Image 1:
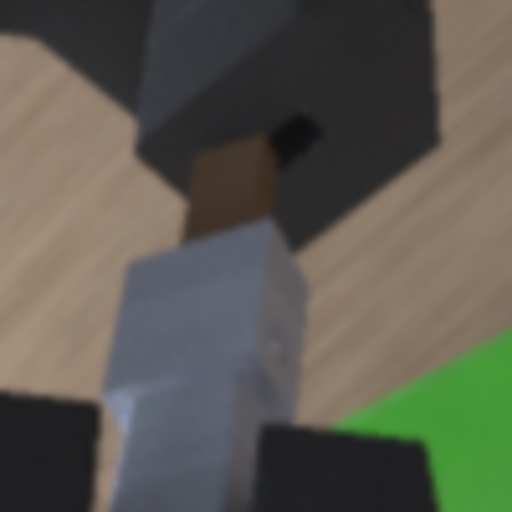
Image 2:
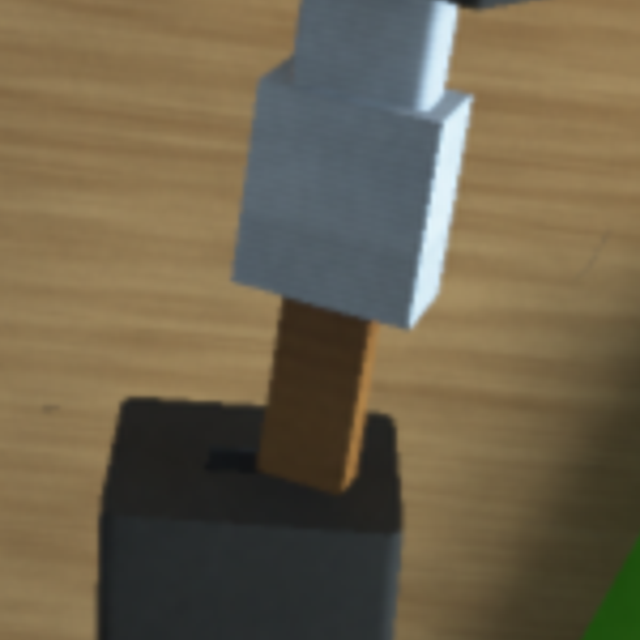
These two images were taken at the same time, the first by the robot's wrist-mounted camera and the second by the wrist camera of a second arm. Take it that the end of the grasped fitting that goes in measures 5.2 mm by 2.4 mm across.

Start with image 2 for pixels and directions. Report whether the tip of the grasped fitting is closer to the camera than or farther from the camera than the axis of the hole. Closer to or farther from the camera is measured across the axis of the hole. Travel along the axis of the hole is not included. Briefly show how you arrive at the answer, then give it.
Image 2: leading end at [305, 474], hole at [254, 461]
Image 1: leading end at [236, 157], hole at [286, 145]
Let g be the gap along the axis, d the offset away from image 2's camera, and s the offset to the right in image 2
s ≈ 3.0 mm
In image 2 it looks -0.6 mm out along the axis: 0.87 g + 0.49 d - 0.01 s = -0.6
In image 1 it looks -3.4 mm across the axis (right is positive): 0.71 d - 0.71 s = -3.4
Solving: g = 0.4 mm, d = -1.8 mm
So: closer

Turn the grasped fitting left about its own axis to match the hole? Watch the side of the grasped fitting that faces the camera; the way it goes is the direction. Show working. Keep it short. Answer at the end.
Across its leading end, its midline runs from [263, 461] to [348, 487]
Matched to the hole, that would run from [261, 468] to [350, 480]
So it's rolled about 19° left
So: no

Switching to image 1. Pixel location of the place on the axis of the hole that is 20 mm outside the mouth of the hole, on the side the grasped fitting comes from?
[277, 337]

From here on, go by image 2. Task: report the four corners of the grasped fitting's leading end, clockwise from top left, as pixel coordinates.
[270, 452], [354, 478], [341, 497], [256, 470]

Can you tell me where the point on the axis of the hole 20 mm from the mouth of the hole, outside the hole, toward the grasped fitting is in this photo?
[273, 143]

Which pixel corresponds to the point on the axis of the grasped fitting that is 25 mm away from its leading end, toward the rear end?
[369, 67]

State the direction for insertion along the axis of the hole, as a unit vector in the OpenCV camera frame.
[-0.04, 0.95, 0.32]

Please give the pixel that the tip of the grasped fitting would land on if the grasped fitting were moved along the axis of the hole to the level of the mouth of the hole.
[305, 479]

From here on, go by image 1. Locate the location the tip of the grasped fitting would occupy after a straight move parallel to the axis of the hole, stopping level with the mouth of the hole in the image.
[237, 154]
